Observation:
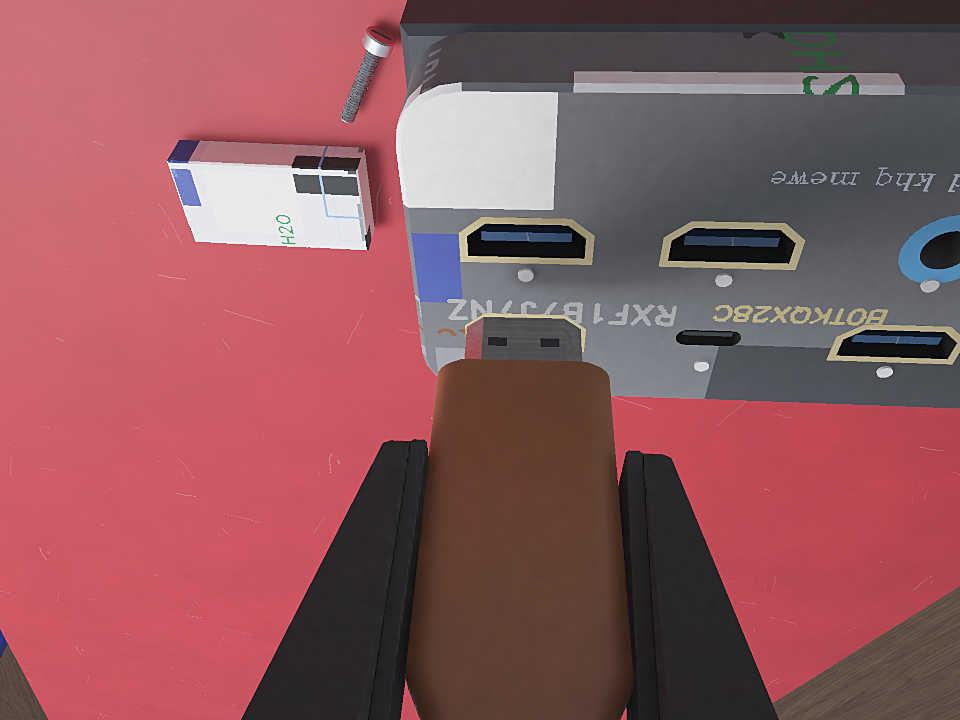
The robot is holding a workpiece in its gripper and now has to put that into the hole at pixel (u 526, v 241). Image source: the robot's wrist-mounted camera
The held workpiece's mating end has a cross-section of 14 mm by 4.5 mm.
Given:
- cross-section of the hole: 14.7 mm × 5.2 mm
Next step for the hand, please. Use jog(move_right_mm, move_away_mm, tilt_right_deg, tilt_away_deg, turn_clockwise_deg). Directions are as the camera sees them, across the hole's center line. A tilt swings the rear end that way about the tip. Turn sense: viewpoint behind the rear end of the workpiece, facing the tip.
jog(-0.3, -7.3, -2, -1, -1)
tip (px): (523, 328)
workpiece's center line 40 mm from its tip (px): (519, 651)
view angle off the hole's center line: 39°
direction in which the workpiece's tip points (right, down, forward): [0.05, -0.75, 0.66]
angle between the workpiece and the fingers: 3°
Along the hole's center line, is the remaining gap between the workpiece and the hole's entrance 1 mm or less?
no
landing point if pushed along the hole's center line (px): (526, 285)
